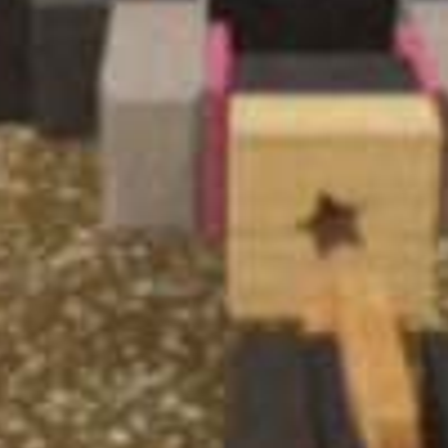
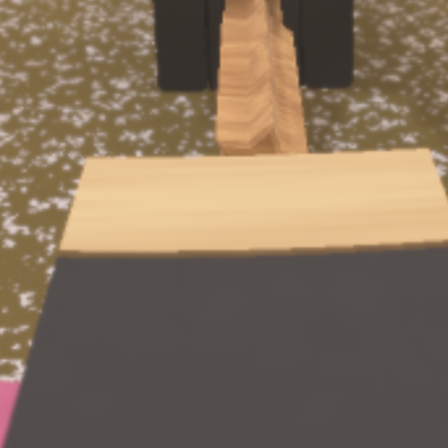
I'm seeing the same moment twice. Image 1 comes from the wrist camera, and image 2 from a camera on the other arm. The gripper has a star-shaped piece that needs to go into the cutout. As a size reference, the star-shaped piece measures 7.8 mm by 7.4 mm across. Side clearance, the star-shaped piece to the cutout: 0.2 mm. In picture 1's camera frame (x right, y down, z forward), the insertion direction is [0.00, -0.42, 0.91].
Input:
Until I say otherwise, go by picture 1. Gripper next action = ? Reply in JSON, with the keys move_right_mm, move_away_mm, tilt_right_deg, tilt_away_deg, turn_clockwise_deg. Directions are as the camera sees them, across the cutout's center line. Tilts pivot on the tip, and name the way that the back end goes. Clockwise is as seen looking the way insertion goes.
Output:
{"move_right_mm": 0.0, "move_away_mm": 0.0, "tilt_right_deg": 0, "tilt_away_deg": 0, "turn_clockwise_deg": 0}
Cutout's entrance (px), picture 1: (333, 226)
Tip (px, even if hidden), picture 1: (345, 294)
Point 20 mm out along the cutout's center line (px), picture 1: (347, 304)
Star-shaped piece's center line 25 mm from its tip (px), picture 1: (367, 416)
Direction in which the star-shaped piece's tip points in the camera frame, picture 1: [0.00, -0.42, 0.91]
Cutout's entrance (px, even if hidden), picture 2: (262, 289)
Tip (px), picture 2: (258, 167)
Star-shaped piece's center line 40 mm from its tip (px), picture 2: (253, 8)
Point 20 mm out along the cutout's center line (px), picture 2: (257, 154)
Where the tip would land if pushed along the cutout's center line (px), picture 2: (262, 289)
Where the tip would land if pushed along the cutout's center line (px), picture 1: (333, 226)
